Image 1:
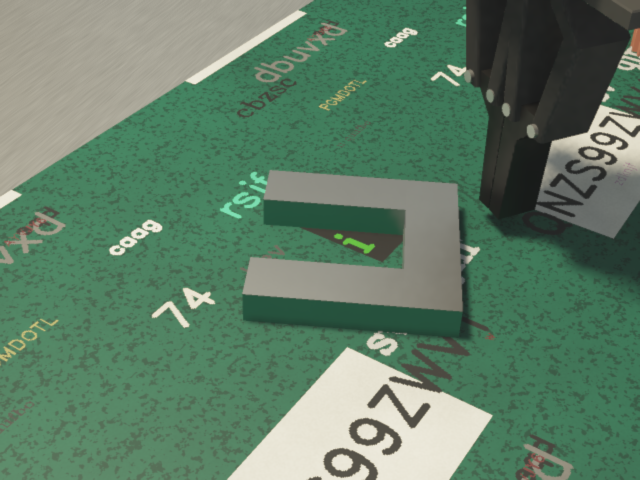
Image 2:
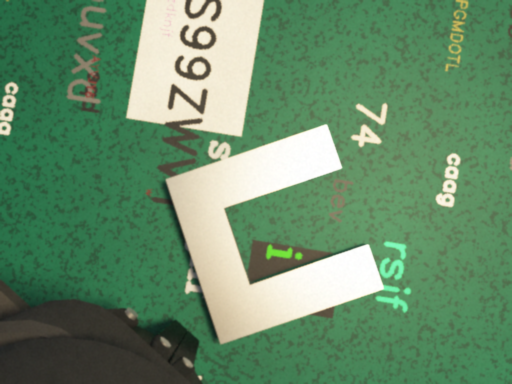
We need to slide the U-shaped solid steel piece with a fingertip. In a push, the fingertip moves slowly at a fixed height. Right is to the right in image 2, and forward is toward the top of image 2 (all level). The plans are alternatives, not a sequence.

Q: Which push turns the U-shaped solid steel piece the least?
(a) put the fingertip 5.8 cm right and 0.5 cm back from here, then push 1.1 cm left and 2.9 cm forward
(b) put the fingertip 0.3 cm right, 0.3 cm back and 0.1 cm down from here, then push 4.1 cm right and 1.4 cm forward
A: (a)

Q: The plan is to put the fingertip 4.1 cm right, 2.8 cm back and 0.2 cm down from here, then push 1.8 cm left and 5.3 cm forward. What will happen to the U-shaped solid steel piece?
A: It slides, and turns clockwise by about 15° (seen from above).

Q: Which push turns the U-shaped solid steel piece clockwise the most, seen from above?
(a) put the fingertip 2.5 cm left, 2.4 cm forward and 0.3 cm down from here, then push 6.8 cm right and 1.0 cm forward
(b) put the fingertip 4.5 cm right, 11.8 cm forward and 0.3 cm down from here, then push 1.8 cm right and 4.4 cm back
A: (b)
